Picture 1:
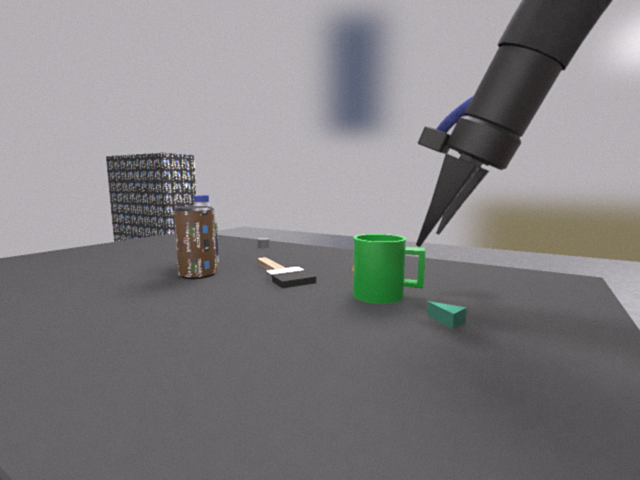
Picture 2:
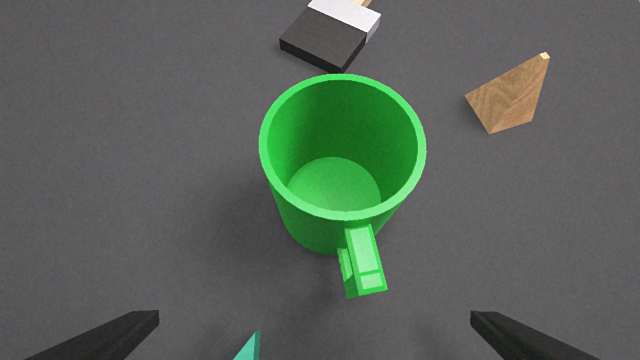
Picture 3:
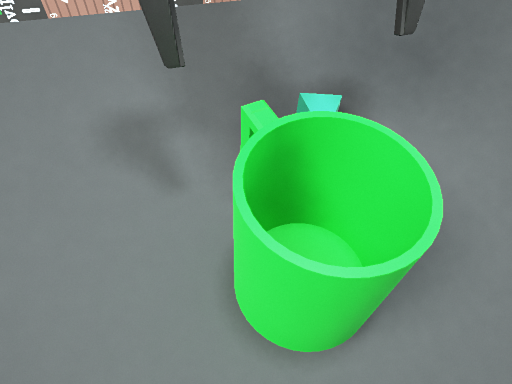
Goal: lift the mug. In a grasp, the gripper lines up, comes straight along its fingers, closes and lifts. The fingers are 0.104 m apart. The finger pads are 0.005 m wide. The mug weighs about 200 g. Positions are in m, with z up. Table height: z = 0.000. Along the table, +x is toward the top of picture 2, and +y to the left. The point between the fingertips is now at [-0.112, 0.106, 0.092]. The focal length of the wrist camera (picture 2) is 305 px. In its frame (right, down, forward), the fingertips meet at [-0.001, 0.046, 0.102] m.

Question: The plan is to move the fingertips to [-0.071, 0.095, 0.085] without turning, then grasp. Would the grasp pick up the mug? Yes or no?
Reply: No

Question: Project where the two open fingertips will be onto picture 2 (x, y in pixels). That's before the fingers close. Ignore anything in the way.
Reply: [215, 204] and [469, 206]

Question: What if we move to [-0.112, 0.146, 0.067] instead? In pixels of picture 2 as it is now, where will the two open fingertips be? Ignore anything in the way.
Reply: [89, 315] and [344, 315]

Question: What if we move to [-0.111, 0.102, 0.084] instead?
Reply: [181, 313] and [469, 313]

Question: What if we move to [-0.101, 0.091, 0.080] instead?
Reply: [219, 283] and [486, 283]

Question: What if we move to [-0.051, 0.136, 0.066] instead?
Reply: [147, 177] and [360, 179]

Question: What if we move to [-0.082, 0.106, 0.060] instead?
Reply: [205, 243] and [425, 244]

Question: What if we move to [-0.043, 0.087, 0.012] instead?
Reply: [266, 198] and [422, 199]

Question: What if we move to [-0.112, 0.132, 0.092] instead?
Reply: [79, 316] and [390, 317]
